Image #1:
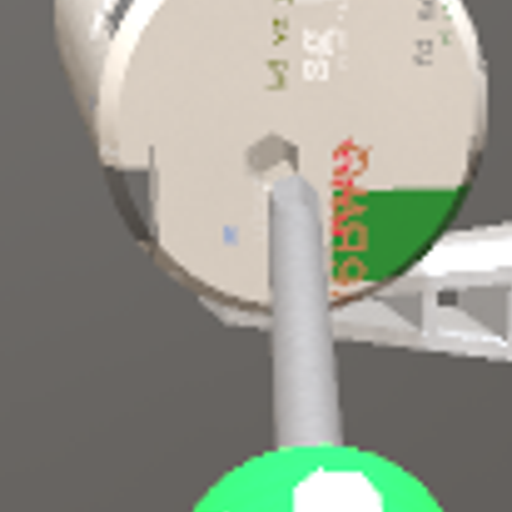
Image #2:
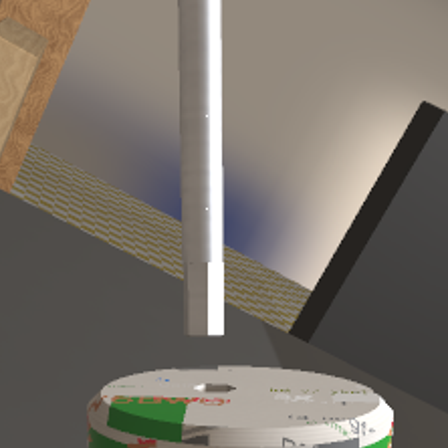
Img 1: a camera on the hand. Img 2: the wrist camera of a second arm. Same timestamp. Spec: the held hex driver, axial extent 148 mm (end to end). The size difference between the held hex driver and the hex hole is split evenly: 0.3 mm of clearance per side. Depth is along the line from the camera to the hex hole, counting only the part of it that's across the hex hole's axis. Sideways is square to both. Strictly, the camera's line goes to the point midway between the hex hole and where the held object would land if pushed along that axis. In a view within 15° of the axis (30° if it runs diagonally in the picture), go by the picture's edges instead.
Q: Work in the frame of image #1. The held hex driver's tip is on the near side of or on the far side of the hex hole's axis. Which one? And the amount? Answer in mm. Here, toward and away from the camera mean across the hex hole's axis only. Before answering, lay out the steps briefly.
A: Image #1: tip at (293, 198), hex hole at (272, 162)
Image #2: tip at (203, 337), hex hole at (215, 388)
Let g be the gap along the axis, d the offset away from image #1's camera, and s the offset to the right in image #1
s ≈ -0.1 mm
In image #1 it looks 4.3 mm out along the axis: 0.32 g + 0.95 d = 4.3
In image #2 it looks 7.1 mm out along the axis: 0.98 g - 0.1 d - 0.18 s = 7.1
Solving: g = 7.4 mm, d = 2.0 mm
Answer: 2.0 mm to the far side
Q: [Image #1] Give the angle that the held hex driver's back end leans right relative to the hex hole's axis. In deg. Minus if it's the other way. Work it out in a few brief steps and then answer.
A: Tip at (293, 198)
50 mm back along its center line: (304, 383)
If it were straight, that would be at (392, 366)
The difference has a component of 83.5 px left
At about 11.23 px/mm, that's 83.5 / 11.23 = 7.4 mm
Its back end leans asin(7.4 / 50) = 9° that way, so its tip points right
Answer: -9
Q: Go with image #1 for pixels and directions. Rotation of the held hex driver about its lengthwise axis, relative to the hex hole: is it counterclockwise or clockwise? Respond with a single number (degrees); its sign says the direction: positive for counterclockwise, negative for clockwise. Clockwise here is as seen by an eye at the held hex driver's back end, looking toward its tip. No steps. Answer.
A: -13
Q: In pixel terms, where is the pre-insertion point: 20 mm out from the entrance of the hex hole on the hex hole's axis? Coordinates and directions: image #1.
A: (305, 219)
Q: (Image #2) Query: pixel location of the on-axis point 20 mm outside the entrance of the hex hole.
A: (217, 244)
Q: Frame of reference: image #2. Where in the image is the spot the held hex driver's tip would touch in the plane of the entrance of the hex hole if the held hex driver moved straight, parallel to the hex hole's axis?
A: (203, 389)
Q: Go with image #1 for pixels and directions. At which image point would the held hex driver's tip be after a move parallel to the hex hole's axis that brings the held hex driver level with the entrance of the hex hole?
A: (280, 178)
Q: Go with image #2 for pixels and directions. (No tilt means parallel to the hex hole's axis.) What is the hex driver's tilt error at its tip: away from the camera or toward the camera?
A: The tip is off by 9° toward the camera.
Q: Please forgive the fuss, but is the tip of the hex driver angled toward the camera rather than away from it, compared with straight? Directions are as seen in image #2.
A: Yes
